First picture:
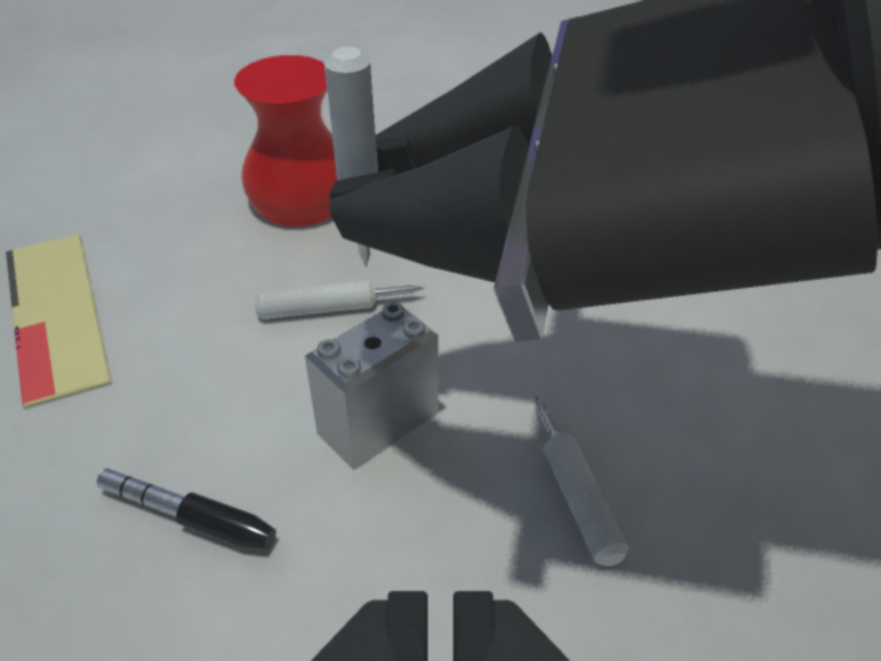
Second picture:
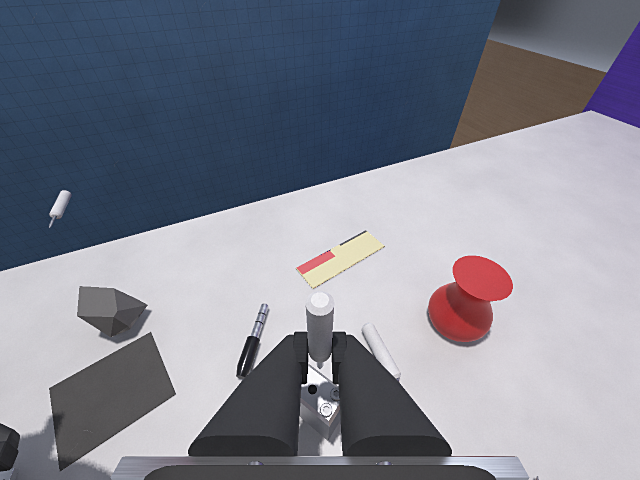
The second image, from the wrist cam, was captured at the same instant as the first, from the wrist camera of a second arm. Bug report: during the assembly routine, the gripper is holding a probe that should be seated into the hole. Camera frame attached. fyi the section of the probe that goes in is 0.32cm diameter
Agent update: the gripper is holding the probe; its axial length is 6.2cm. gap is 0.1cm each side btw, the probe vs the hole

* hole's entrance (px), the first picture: (372, 343)
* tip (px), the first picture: (366, 266)
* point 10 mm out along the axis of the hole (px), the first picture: (370, 318)
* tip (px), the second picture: (320, 369)
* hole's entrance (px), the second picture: (312, 389)
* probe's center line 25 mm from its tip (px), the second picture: (320, 346)
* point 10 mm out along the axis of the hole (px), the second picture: (312, 383)
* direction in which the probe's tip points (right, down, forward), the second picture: [0.00, 0.70, 0.71]
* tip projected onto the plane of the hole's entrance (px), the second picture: (320, 386)
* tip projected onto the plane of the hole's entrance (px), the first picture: (371, 332)

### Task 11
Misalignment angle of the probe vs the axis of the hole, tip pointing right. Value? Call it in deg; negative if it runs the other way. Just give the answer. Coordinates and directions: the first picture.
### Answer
1

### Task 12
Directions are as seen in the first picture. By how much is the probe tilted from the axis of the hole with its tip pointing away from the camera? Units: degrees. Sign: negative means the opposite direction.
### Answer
0

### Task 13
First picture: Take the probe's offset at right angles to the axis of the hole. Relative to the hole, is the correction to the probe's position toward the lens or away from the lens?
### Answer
Toward the lens

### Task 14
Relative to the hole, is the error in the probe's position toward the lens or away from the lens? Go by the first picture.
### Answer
Away from the lens
